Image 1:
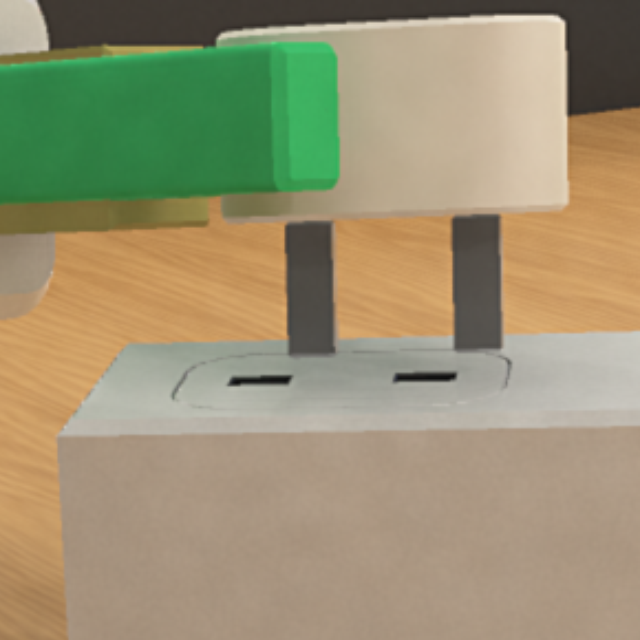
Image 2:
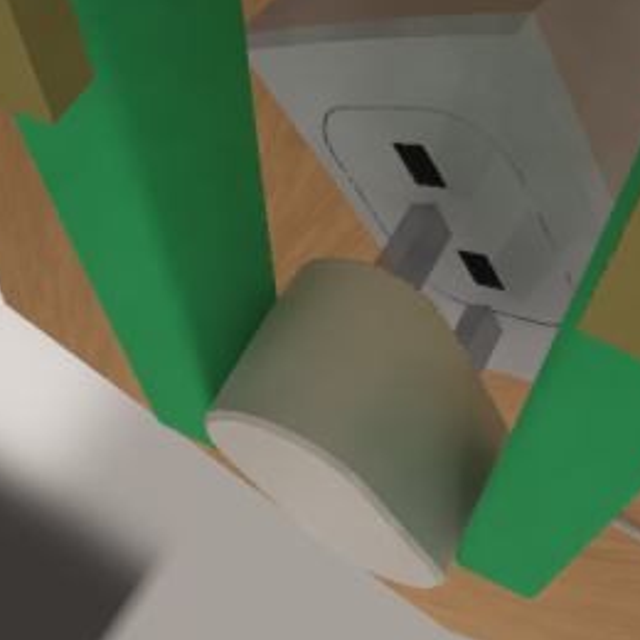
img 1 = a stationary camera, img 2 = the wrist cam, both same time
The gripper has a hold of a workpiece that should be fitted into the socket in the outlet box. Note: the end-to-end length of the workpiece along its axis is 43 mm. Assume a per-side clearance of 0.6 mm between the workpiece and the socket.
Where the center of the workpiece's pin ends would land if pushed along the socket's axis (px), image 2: [472, 253]
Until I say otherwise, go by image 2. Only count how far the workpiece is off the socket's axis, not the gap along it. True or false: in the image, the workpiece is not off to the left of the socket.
True
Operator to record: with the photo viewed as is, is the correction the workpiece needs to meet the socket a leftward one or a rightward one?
Leftward
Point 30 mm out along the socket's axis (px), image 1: [334, 154]
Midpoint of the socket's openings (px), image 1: [342, 378]
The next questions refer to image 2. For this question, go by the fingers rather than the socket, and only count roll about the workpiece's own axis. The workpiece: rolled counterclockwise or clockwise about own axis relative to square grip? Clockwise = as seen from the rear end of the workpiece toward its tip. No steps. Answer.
Counterclockwise
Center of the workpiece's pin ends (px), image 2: [462, 268]
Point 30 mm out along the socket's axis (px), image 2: [333, 377]
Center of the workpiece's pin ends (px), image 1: [396, 354]
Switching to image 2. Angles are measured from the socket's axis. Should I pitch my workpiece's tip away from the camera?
No.
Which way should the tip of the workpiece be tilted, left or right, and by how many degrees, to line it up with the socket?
Right, 6 degrees
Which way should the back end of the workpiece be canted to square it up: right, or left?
It should be canted left.
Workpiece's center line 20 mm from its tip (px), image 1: [392, 203]
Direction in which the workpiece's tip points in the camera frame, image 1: [0.04, 0.99, 0.12]
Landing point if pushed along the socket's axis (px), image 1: [396, 377]
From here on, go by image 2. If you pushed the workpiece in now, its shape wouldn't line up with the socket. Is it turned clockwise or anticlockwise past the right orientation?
It's turned clockwise past it.
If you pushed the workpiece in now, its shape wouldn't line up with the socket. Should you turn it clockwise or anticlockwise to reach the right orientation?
Turn it anticlockwise.
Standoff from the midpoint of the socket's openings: 3.0 mm
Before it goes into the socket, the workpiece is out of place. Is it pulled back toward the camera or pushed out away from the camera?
Pushed out
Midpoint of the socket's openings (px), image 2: [452, 220]
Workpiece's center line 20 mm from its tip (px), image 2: [404, 372]
